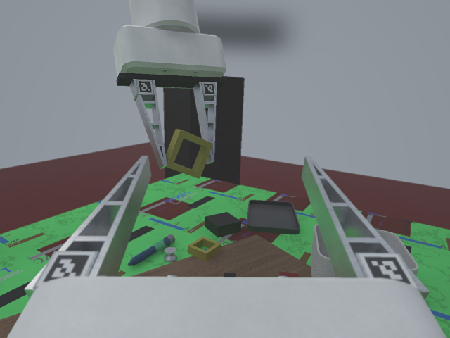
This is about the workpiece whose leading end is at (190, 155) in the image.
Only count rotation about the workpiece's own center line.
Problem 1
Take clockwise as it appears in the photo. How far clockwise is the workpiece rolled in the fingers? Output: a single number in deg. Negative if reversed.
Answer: 24
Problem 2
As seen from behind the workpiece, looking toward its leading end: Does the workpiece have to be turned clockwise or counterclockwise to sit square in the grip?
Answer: Clockwise
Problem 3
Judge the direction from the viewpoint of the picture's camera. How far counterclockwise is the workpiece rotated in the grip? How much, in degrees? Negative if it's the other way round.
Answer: -24
